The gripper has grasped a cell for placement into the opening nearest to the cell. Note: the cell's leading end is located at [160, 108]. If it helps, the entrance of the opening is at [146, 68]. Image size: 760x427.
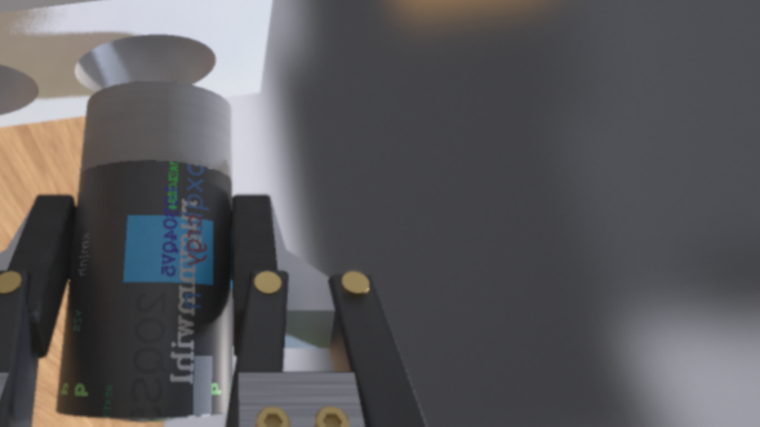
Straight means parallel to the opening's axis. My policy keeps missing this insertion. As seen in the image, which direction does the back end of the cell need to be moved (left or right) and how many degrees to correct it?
Right, 8.2 degrees
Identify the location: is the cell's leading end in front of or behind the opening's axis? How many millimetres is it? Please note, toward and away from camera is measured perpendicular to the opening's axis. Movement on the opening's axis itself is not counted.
In front, 1.6 mm
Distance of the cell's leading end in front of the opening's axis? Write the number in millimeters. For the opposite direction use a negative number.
1.6
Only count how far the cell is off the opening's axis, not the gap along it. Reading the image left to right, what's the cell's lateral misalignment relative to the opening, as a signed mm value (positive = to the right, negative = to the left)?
+2.1 mm
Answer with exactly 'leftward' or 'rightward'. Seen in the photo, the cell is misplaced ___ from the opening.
rightward
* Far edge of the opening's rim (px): [150, 95]
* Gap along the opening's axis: 11.3 mm
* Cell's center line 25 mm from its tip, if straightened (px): [171, 216]
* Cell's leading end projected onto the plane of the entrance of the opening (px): [155, 64]
